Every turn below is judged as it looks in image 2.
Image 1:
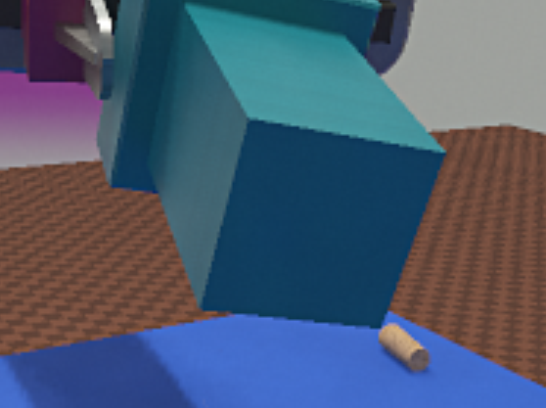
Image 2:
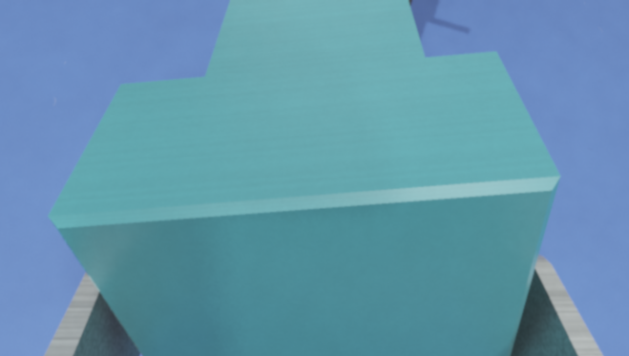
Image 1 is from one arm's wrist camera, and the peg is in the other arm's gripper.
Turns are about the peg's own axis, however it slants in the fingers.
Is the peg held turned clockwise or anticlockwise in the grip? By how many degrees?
8 degrees anticlockwise
